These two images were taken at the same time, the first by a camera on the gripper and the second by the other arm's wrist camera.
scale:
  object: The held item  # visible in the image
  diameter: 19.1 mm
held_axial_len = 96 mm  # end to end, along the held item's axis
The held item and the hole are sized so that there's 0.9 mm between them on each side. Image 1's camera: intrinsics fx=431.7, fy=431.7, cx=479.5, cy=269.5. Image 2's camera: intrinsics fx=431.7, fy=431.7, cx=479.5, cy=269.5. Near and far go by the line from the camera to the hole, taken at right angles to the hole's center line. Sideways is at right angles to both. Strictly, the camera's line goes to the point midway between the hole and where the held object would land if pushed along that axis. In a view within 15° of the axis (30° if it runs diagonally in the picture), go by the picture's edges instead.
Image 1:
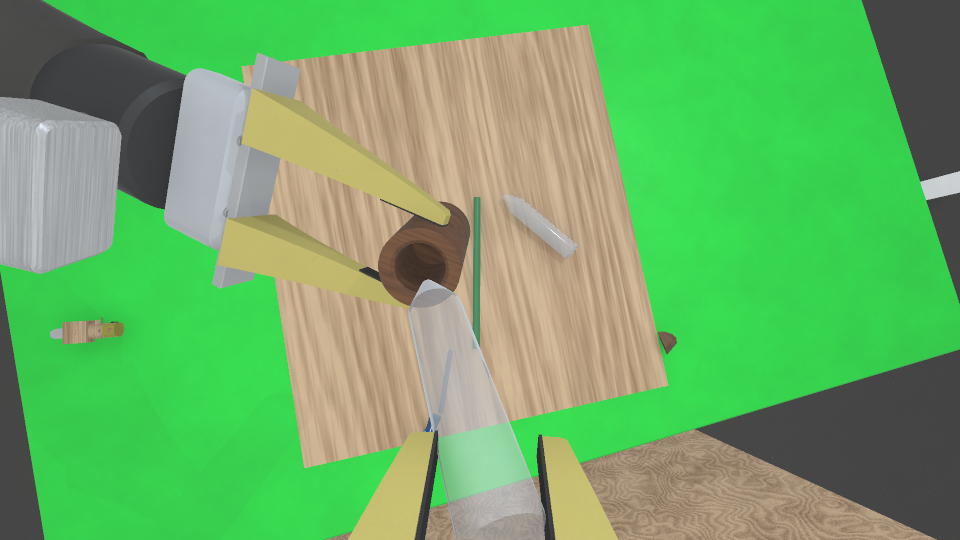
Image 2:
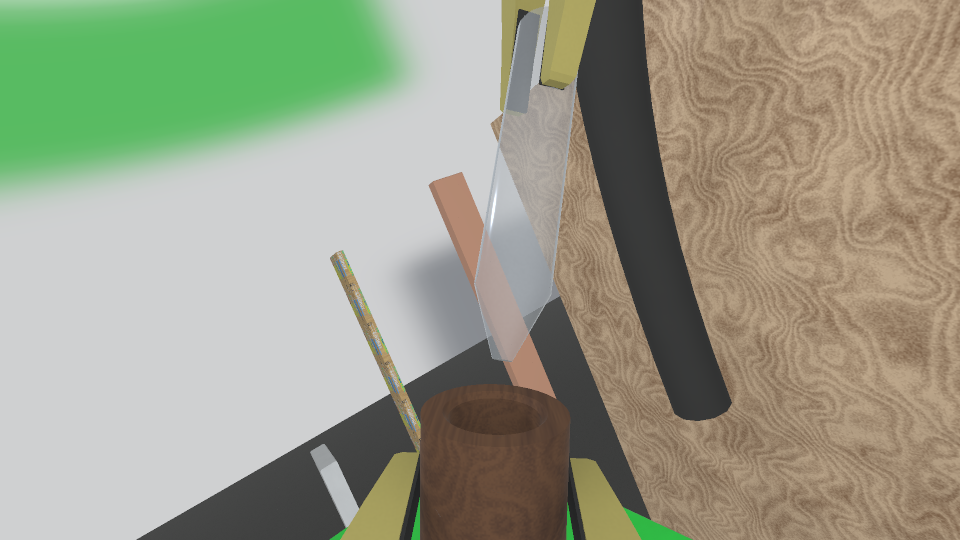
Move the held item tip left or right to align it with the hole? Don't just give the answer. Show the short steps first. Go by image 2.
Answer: Tip at (502, 360), hole at (494, 410)
Gap along the axis ≈ 9.9 mm
Pushed straight in, it lands at (501, 400)
Its miss has a component of 6.2 px right
Scale that way ≈ 4.32 px/mm
Offset = 6.2 / 4.32 = 1.4 mm
Final answer: left
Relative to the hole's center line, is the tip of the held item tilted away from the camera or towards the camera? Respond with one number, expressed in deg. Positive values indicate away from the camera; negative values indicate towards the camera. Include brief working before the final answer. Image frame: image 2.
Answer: If it were straight, the held item would be seen about 73° from end-on
It's seen about 94° from end-on
Its tail end leans 94 - 73 = 21° away from the camera, so its tip points towards the camera
Final answer: -21
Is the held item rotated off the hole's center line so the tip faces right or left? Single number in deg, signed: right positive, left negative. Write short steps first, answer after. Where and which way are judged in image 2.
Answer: Tip at (502, 360)
50 mm back along its center line: (529, 171)
If it were straight, that would be at (506, 143)
The difference has a component of 26.3 px right
At about 4.07 px/mm, that's 26.3 / 4.07 = 6.5 mm
Its tail end leans asin(6.5 / 50) = 7° that way, so its tip points left
Final answer: -7
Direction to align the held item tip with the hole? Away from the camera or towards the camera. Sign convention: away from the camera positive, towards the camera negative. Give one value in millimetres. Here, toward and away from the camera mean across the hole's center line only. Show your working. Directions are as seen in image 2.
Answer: Image 2: tip at (502, 360), hole at (494, 410)
Image 1: tip at (427, 284), hole at (419, 269)
Let g be the gap along the axis, d the offset away from image 2's camera, and s the offset to the right in image 2
s ≈ 1.4 mm
In image 2 it looks 11.3 mm out along the axis: 0.92 g + 0.39 d = 11.3
In image 1 it looks 5.7 mm across the axis (right is positive): 0.99 d + 0.17 s = 5.7
Solving: g = 9.9 mm, d = 5.5 mm
Final answer: -5.5
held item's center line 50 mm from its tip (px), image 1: (456, 378)
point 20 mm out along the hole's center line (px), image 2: (496, 322)
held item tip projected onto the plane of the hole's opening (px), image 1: (431, 276)
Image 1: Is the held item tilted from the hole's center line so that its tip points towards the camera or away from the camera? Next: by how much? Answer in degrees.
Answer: towards, 5°
